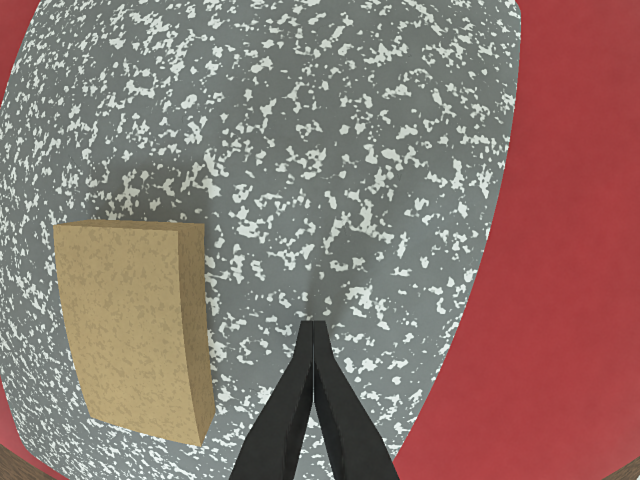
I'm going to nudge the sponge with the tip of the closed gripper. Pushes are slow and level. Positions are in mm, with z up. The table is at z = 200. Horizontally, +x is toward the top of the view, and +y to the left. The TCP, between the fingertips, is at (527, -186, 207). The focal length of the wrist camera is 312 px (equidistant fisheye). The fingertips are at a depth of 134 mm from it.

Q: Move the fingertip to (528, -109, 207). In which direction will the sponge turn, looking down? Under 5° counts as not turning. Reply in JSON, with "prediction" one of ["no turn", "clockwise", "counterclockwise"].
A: {"prediction": "no turn"}

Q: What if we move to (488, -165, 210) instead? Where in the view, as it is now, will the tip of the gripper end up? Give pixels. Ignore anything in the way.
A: (269, 410)

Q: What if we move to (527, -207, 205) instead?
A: (357, 338)
